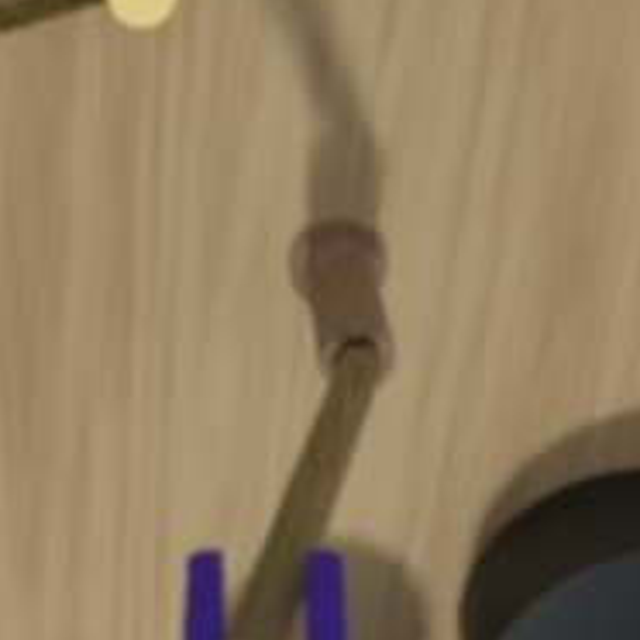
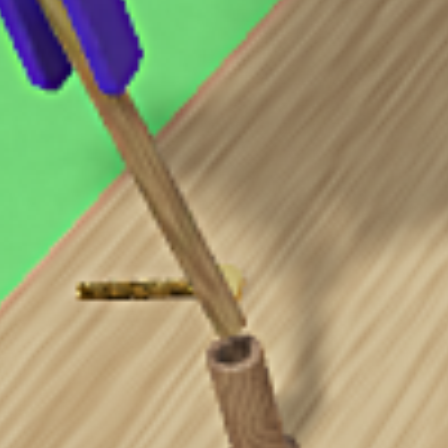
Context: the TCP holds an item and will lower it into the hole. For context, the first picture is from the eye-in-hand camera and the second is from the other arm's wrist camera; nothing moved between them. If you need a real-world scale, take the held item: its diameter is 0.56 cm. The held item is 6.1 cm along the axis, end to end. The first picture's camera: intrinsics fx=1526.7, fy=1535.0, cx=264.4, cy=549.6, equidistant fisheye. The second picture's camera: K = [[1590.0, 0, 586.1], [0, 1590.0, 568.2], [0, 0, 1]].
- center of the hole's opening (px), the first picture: (357, 361)
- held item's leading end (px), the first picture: (360, 366)
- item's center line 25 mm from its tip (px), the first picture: (321, 468)
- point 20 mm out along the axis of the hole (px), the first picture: (375, 449)
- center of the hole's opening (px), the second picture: (233, 350)
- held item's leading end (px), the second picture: (231, 327)
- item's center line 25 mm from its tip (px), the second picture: (164, 200)
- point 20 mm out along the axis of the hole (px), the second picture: (208, 257)
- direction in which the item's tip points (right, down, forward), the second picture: [0.28, 0.71, 0.65]
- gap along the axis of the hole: 3.9 mm
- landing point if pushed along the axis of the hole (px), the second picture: (236, 344)
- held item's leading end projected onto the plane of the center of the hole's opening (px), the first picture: (357, 351)
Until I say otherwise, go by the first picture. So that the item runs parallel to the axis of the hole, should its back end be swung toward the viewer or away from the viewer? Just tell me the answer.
away
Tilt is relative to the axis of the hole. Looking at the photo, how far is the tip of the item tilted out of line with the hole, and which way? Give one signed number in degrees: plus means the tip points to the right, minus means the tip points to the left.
15°
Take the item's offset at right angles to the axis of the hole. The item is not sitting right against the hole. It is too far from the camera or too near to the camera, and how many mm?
Too near to the camera, by 1.5 mm.
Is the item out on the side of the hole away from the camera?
No
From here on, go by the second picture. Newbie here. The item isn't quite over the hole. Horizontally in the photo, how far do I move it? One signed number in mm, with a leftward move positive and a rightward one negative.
+0.7 mm
